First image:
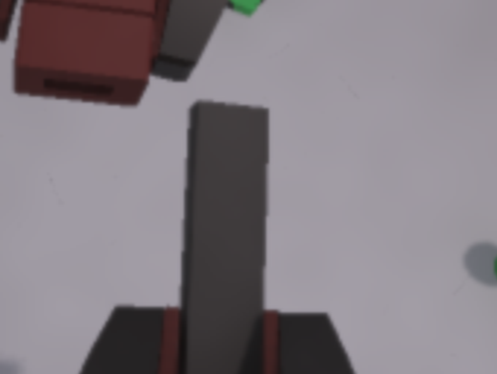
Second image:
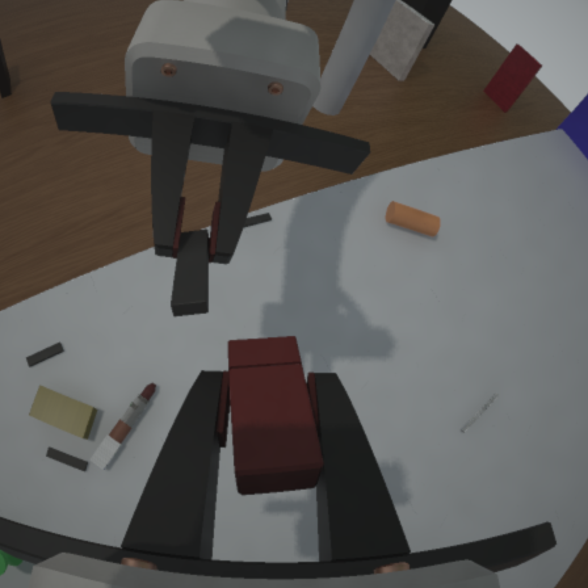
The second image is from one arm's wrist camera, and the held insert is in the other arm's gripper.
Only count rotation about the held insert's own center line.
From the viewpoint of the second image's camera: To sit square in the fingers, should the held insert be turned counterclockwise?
No
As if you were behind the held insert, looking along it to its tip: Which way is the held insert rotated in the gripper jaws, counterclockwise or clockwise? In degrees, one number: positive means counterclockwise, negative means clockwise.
-16
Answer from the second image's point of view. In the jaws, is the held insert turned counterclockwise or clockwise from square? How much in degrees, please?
16 degrees counterclockwise
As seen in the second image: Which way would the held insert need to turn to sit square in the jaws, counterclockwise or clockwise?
Clockwise
